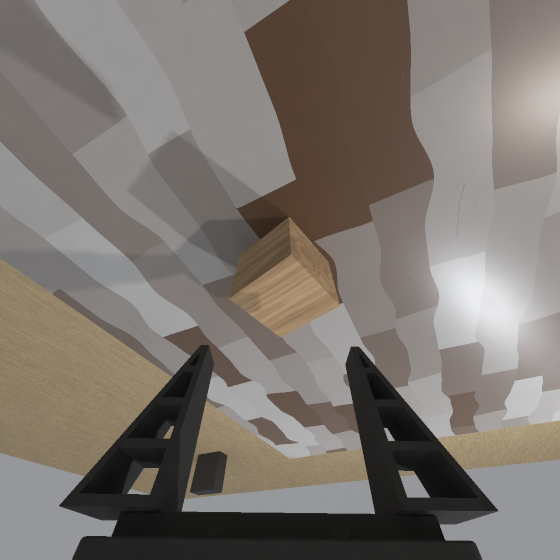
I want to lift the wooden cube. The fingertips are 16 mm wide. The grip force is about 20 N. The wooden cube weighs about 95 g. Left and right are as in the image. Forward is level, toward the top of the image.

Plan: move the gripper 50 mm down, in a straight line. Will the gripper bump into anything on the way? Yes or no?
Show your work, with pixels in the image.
Path of the gripper's tip: [279, 355] to [280, 291]
Height above the table: 99 mm to 49 mm
After 46 mm, a finger hits the wooden cube at [337, 303].
Answer: Yes
